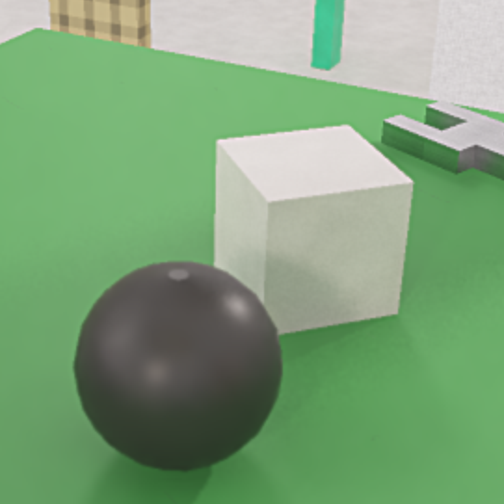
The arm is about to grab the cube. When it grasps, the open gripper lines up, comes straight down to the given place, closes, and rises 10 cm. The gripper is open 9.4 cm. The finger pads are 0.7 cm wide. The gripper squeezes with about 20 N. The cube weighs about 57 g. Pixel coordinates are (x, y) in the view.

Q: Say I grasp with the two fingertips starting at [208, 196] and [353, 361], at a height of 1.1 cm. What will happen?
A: It's held firmly, and lifts cleanly.
